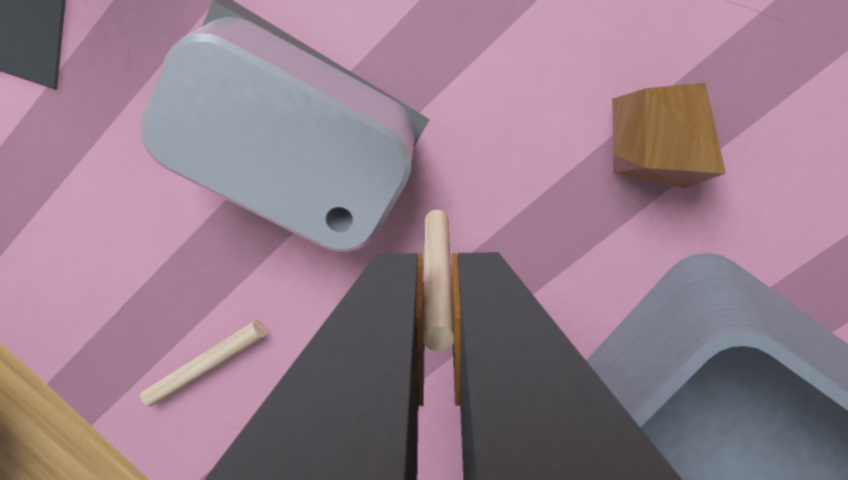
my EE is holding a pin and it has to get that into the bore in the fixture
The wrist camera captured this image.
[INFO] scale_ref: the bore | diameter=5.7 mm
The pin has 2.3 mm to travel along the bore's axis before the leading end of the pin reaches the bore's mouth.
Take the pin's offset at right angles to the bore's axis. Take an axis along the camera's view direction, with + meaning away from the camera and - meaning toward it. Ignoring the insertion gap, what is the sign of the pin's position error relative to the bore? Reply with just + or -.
-
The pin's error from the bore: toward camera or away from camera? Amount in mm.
Toward camera, 4.6 mm.
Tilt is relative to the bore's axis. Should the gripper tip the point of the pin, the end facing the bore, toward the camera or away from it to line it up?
Away from it
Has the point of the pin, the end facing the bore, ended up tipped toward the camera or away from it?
Toward the camera
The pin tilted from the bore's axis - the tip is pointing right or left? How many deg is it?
1° left
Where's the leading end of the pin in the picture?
(436, 220)
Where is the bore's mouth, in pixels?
(339, 219)
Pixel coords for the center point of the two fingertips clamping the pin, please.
(437, 295)
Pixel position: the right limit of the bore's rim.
(353, 222)
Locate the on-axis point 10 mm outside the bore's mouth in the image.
(332, 240)
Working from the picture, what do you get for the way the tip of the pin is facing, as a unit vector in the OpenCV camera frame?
[0.01, -0.46, 0.89]
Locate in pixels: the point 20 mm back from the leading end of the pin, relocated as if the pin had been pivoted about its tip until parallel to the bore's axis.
(435, 265)
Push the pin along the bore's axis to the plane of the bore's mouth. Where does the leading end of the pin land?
(437, 216)
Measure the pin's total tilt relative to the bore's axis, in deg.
3
